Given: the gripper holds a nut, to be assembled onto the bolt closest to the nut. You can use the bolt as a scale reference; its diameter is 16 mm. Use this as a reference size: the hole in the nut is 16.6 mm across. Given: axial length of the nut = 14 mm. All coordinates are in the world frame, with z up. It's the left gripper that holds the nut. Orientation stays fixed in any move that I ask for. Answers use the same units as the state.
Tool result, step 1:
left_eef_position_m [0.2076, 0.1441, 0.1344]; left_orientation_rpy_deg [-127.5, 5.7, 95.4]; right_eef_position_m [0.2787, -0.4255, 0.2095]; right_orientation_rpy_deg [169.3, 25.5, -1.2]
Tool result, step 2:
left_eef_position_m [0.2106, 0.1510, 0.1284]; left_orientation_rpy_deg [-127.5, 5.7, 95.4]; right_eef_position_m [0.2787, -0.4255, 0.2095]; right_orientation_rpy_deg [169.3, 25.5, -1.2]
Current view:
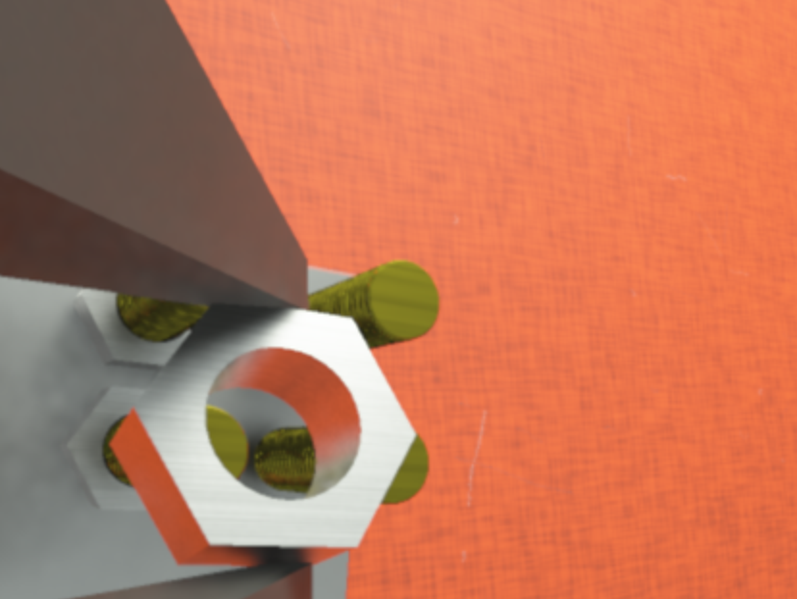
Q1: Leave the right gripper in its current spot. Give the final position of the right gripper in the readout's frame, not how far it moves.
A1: [0.2787, -0.4255, 0.2095]
